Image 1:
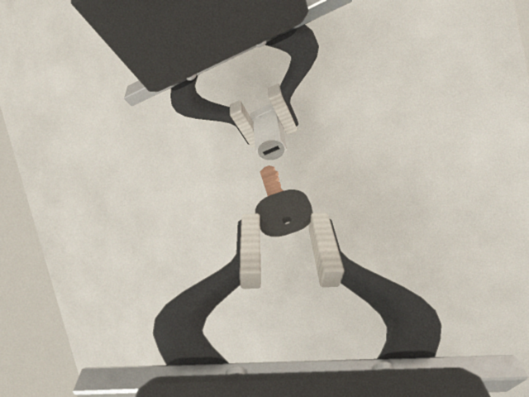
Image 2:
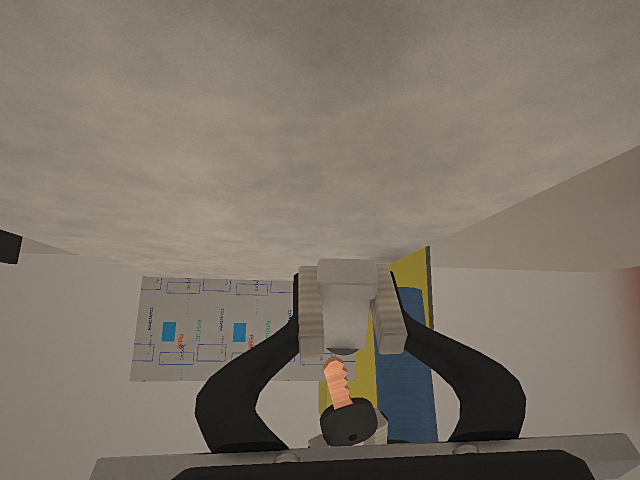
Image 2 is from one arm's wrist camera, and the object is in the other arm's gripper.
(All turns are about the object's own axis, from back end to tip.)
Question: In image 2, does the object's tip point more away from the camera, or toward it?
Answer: toward
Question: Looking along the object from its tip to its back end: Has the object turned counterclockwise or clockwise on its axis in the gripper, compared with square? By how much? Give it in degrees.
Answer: clockwise, 16°
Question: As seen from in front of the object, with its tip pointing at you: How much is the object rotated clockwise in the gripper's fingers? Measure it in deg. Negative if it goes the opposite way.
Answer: 16
